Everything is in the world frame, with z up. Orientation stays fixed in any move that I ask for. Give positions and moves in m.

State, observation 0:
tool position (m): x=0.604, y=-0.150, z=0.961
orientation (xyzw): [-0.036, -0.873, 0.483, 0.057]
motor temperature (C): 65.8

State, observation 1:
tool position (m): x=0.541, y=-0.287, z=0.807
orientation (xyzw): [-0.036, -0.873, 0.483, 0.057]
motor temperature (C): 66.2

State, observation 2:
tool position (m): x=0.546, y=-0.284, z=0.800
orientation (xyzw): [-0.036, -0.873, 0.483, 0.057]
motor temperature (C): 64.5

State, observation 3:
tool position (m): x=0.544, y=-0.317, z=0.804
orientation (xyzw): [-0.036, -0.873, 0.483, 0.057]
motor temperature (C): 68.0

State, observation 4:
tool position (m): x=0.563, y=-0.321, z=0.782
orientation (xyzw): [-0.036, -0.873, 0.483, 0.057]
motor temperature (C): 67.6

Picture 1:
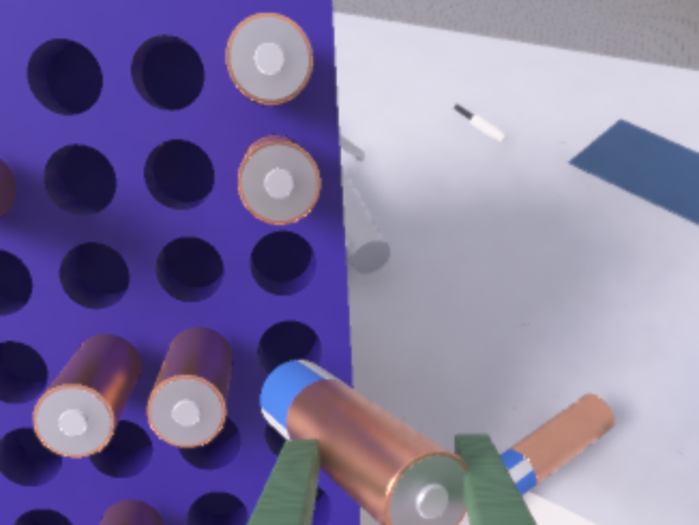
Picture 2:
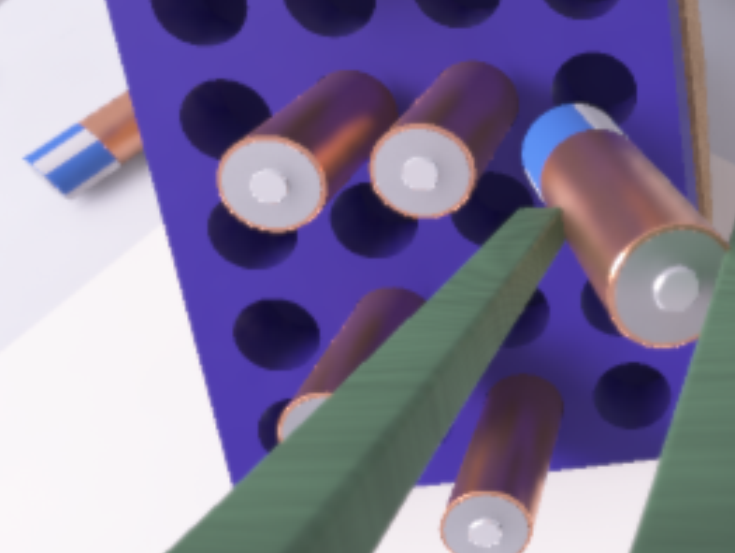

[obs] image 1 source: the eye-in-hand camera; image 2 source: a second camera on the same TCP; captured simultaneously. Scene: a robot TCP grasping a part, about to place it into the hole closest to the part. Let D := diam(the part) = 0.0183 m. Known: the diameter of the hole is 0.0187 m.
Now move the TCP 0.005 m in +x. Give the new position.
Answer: x=0.568, y=-0.321, z=0.782
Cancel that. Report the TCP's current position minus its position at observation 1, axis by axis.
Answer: x=0.022, y=-0.034, z=-0.025
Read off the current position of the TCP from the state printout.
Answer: x=0.563, y=-0.321, z=0.782
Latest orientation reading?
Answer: [-0.036, -0.873, 0.483, 0.057]
